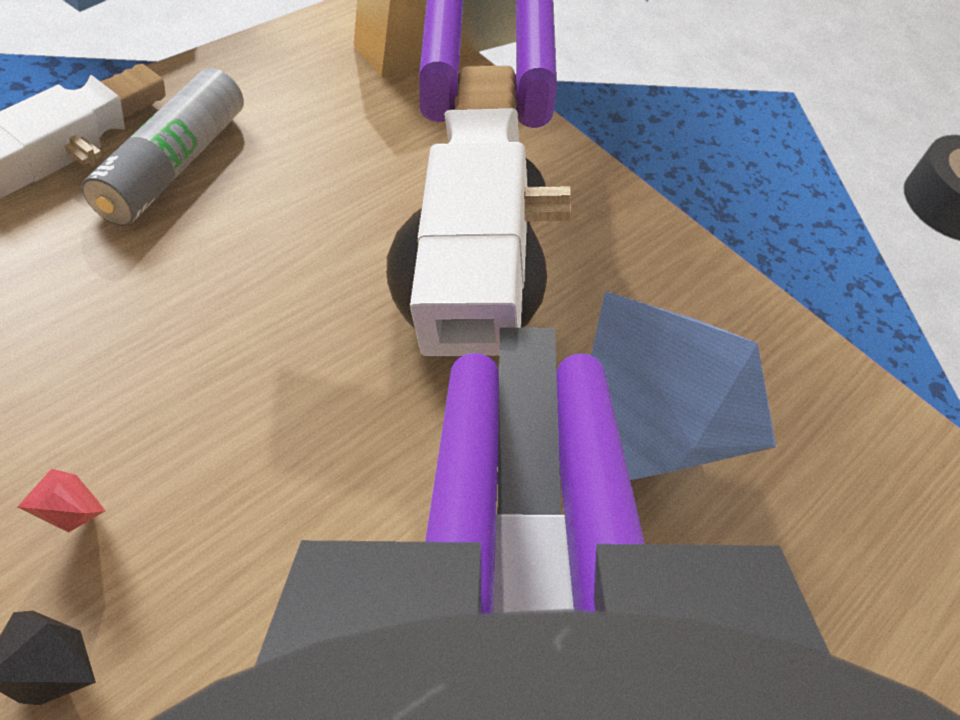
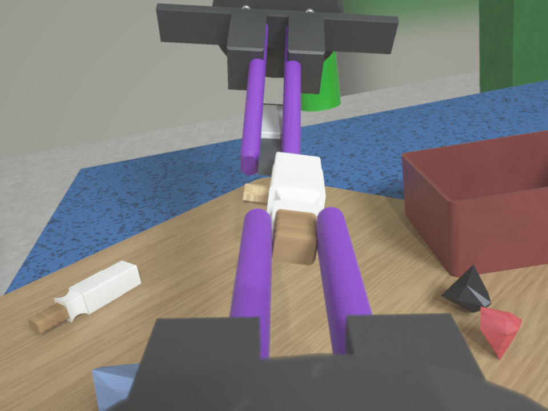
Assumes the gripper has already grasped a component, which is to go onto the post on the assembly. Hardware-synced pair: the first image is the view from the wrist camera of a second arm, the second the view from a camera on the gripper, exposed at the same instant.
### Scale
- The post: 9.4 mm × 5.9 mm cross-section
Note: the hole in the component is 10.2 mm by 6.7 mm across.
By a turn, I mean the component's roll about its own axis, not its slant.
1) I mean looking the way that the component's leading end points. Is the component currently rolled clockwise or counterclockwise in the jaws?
Clockwise
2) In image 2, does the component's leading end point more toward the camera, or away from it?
Away
